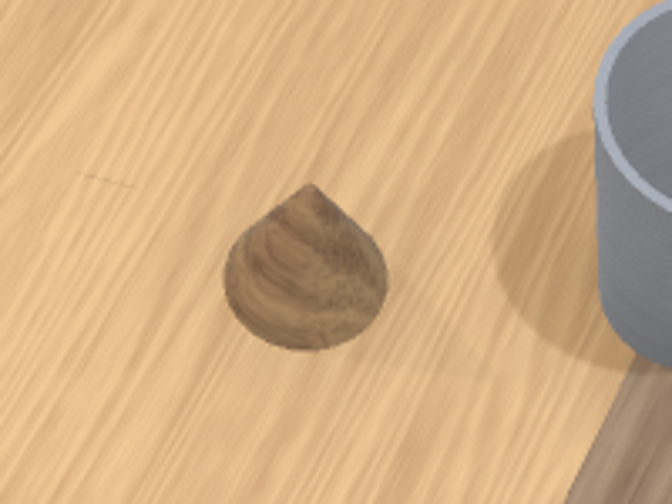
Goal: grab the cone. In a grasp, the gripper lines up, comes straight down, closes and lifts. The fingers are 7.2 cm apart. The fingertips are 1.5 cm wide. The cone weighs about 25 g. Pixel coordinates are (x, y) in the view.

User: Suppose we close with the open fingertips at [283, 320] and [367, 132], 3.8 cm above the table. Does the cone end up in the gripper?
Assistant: Yes
